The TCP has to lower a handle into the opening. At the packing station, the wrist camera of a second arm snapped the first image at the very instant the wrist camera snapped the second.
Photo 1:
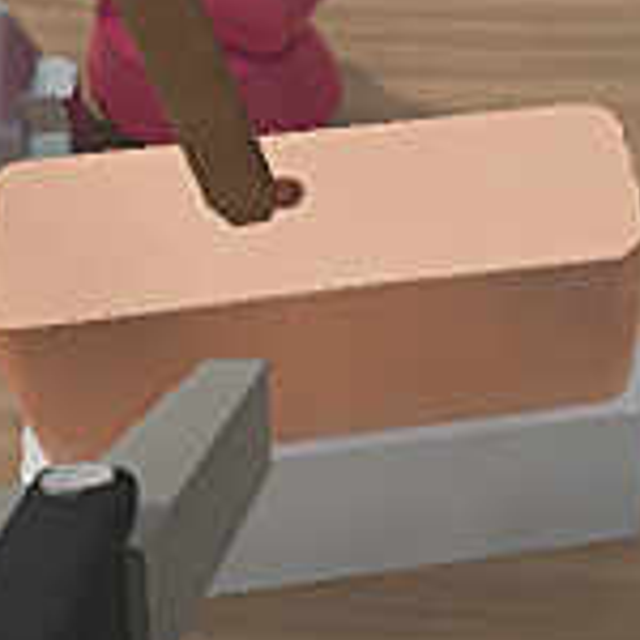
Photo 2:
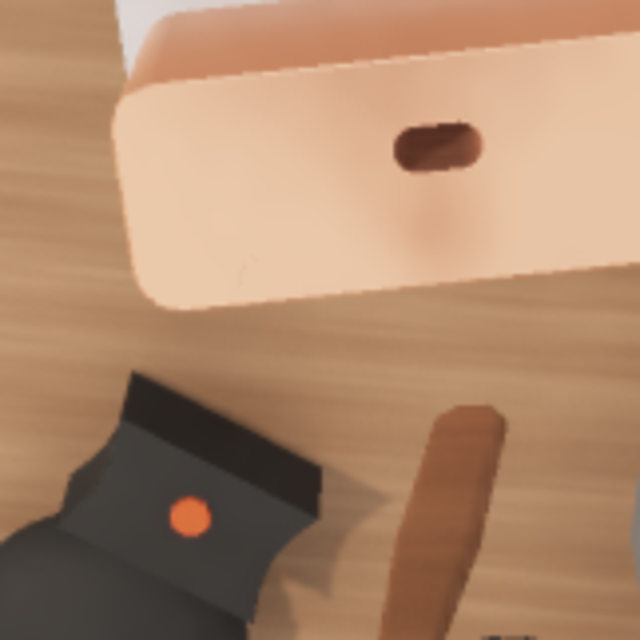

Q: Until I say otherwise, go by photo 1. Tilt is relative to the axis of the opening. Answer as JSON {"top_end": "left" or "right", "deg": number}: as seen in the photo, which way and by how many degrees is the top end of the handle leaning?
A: {"top_end": "left", "deg": 8}
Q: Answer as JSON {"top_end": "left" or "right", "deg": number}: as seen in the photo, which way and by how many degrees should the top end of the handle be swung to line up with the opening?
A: {"top_end": "right", "deg": 8}
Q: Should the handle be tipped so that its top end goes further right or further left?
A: right
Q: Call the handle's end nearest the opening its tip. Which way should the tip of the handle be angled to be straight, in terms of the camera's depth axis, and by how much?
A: Away from the camera, 7°
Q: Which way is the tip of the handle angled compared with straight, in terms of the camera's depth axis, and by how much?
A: Toward the camera, 7°
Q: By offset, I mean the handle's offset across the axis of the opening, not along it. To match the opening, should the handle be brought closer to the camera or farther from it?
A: Farther
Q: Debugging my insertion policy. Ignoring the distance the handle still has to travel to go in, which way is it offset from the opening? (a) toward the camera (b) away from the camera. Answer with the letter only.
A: a
